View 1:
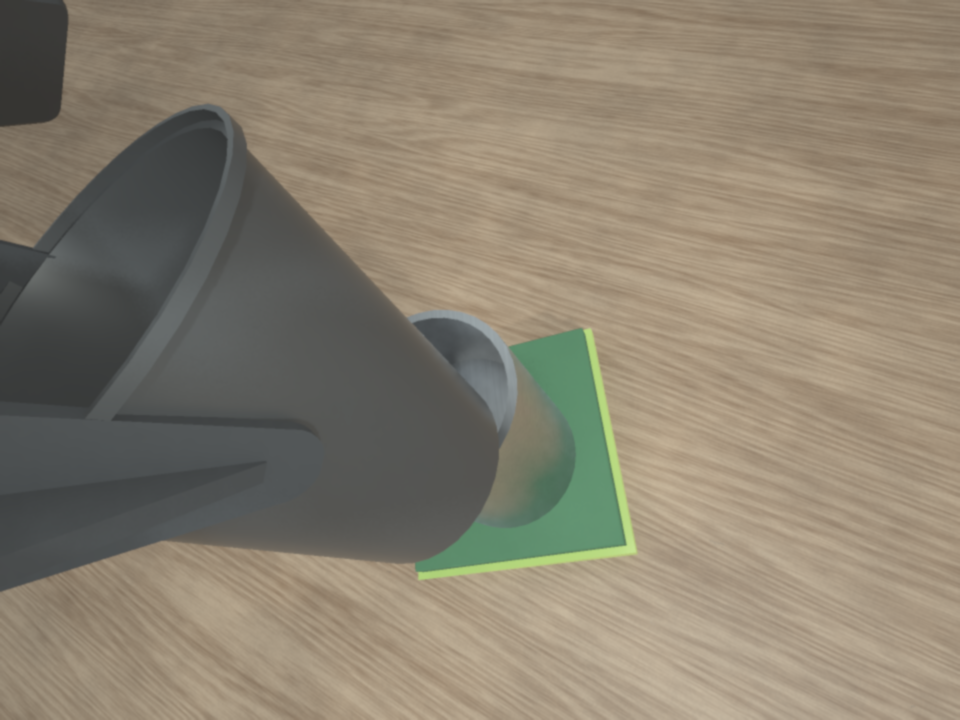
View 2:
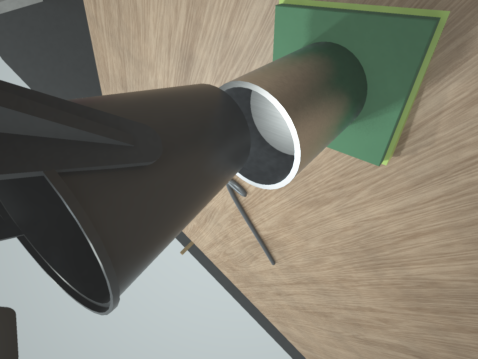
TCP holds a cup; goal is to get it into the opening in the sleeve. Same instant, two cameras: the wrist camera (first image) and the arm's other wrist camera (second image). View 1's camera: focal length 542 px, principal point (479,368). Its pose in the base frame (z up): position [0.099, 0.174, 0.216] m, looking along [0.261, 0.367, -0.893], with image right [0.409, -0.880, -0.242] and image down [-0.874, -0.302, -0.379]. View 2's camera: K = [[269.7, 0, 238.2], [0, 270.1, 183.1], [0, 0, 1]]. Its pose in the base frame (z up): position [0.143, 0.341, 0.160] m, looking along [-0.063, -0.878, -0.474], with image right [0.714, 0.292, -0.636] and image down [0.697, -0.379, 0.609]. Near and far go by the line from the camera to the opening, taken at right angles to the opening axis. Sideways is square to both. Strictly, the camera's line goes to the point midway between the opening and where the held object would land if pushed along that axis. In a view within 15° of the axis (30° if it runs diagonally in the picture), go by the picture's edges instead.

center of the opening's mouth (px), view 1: (422,399)
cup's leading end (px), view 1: (416,464)
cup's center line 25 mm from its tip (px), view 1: (346,429)
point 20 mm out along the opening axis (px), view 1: (385,373)
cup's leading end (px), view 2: (209,133)
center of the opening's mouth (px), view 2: (249,140)
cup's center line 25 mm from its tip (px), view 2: (173,152)
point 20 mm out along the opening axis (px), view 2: (219,160)
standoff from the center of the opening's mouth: 6 mm
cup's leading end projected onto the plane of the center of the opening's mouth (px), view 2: (218,128)
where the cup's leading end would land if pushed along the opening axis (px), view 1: (427,469)

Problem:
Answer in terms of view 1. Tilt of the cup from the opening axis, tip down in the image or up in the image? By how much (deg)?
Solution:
down, 1 degree

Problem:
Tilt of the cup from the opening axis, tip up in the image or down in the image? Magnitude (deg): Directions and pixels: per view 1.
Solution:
down, 1 degree

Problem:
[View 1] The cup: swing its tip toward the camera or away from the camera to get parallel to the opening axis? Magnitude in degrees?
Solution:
away, 12 degrees

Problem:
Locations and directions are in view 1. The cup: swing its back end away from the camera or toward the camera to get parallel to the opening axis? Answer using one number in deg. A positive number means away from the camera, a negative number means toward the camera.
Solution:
-12

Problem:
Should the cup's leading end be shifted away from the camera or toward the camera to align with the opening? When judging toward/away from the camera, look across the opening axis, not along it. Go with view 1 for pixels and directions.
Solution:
away

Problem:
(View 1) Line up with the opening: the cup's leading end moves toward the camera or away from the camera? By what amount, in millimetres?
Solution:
away, 12 mm
